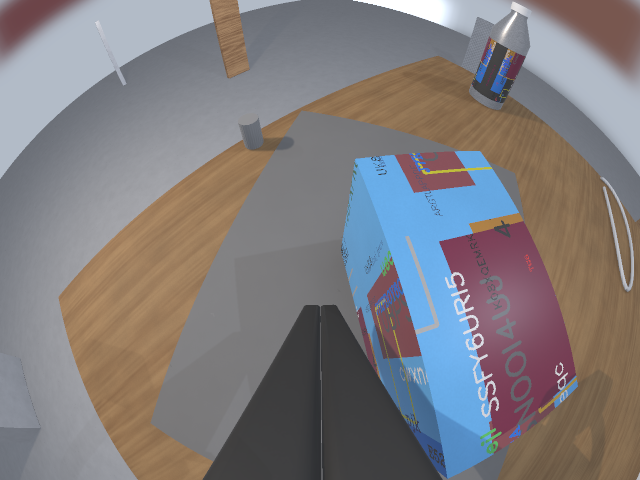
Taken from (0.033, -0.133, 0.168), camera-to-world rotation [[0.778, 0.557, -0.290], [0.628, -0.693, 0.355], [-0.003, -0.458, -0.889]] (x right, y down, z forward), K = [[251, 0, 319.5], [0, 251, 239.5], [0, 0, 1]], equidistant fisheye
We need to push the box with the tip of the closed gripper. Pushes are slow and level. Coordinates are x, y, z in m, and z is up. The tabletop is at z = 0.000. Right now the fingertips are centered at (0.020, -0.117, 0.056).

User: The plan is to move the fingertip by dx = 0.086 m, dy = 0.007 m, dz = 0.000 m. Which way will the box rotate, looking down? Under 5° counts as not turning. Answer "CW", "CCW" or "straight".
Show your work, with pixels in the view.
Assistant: The push goes from (320, 314) to (470, 401).
In the view, it goes mostly right.
The center of mass is at (439, 306). Projected to the push's height, it's at (448, 302).
The push's line passes below the center of mass.
Pushing right, below the center of mass, turns it counterclockwise.
Answer: CCW

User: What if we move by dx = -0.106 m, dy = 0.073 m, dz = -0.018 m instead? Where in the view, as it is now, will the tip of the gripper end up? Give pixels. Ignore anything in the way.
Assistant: (272, 150)

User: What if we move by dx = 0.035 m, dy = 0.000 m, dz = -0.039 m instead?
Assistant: (367, 360)

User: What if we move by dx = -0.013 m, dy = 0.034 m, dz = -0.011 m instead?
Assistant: (340, 254)

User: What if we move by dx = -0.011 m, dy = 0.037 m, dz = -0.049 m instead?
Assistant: (342, 275)

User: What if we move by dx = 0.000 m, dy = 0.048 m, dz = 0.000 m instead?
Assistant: (379, 239)

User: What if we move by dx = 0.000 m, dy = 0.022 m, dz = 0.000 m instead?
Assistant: (350, 277)

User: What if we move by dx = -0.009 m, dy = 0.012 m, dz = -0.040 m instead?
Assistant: (321, 302)
